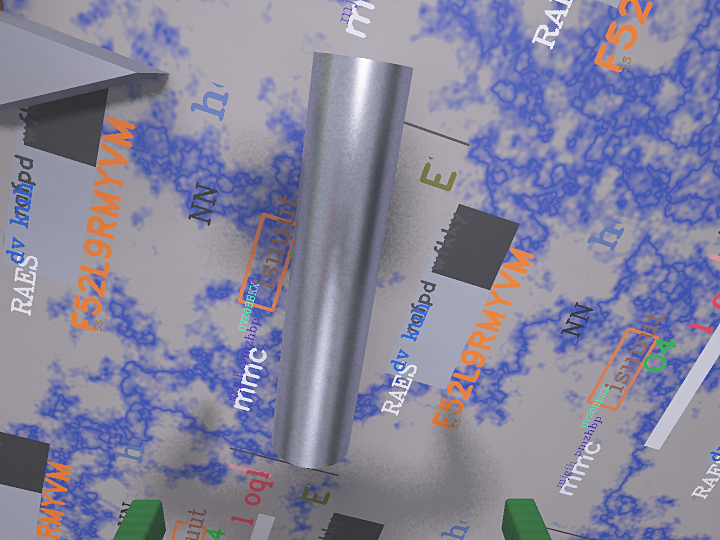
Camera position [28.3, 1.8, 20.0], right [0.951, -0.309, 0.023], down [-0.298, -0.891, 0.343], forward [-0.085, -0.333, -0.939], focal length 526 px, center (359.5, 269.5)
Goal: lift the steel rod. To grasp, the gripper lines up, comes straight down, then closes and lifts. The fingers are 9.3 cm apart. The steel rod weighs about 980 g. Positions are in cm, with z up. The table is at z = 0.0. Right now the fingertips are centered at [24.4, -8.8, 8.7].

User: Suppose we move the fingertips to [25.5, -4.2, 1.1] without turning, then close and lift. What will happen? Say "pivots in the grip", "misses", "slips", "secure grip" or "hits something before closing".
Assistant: secure grip

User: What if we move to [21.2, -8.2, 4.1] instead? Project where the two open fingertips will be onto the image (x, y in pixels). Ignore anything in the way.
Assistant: [114, 425] and [376, 425]

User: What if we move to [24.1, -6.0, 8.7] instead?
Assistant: [106, 437] and [468, 437]

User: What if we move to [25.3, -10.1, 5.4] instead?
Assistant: [235, 462] and [508, 462]

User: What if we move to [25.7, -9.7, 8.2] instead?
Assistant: [225, 511] and [548, 510]
